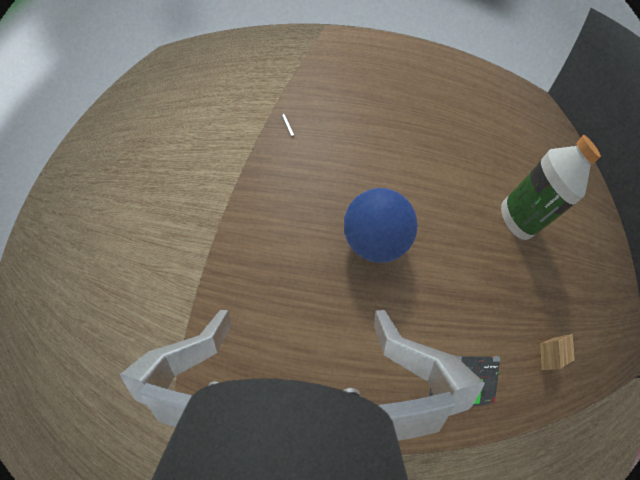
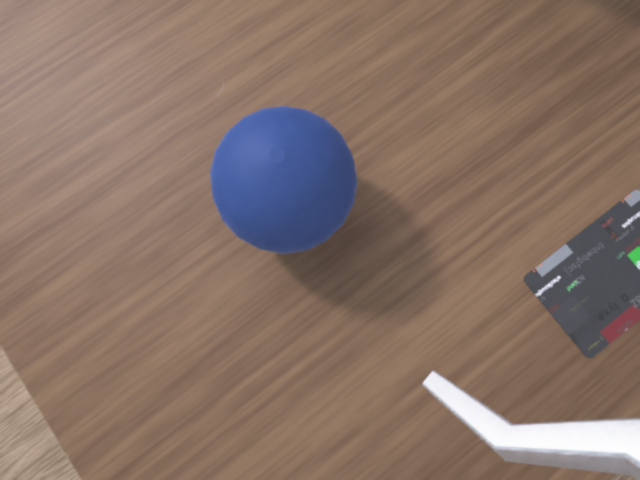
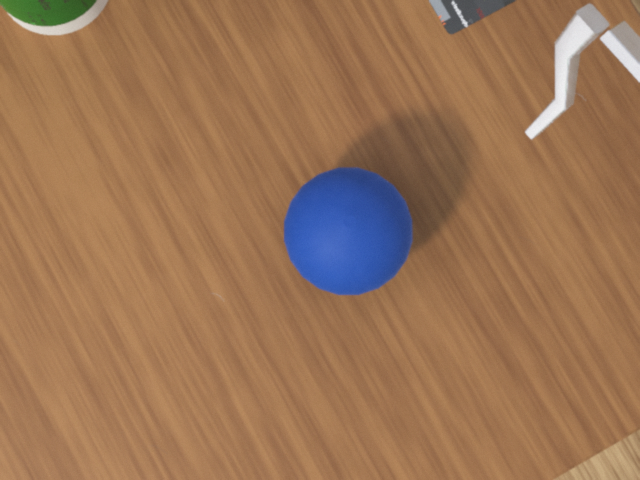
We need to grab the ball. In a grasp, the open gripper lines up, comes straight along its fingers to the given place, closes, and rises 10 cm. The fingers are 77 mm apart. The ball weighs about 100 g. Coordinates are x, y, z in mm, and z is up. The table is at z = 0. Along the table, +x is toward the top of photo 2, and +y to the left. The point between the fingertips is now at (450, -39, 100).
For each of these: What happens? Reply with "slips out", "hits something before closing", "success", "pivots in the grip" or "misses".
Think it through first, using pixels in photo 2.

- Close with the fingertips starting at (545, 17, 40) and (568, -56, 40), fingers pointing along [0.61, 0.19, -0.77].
Open fingertips: (208, 211) and (367, 164)
Their height above the table: 40 mm
Way in: clear.
The fingers overlap it by 27 mm from their tips.
Width at the pads: 65 mm
Once gripped, the pads press on it about 15° from head-on.
Weight: about 100 g
Center of mass: (284, 181)
The pads can hold that.
Answer: success
